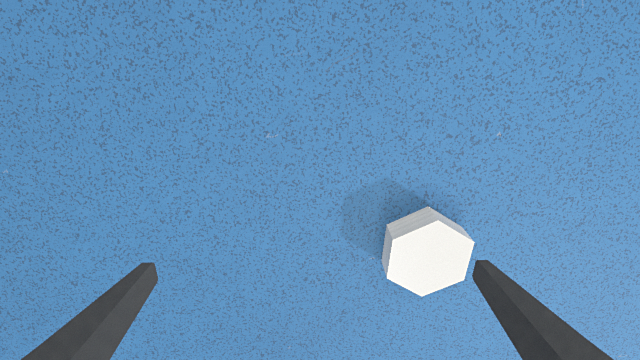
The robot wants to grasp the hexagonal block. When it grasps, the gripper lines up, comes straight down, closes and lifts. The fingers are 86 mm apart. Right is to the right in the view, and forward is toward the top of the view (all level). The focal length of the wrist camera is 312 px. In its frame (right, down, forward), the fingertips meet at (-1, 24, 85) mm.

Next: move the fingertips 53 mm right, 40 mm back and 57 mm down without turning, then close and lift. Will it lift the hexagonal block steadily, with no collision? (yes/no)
yes

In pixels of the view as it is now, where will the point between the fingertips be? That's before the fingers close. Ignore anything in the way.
(425, 258)

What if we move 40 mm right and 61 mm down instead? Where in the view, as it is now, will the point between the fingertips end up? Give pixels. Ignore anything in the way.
(403, 180)

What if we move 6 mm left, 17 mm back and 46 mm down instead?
(302, 230)

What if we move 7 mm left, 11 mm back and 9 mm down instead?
(292, 279)

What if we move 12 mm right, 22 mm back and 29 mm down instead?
(347, 265)

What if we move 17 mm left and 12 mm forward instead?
(248, 232)
